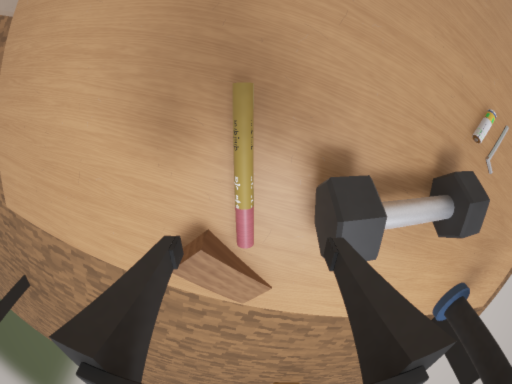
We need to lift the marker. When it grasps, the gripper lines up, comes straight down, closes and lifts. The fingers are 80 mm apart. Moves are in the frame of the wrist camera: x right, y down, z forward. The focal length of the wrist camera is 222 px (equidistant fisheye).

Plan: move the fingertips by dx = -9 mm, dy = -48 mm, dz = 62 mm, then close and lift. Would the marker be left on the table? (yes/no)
no

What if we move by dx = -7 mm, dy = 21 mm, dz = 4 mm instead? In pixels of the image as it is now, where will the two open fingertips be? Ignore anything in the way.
[175, 276] and [308, 279]

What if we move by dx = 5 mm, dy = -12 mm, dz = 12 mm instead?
[195, 220] and [327, 221]
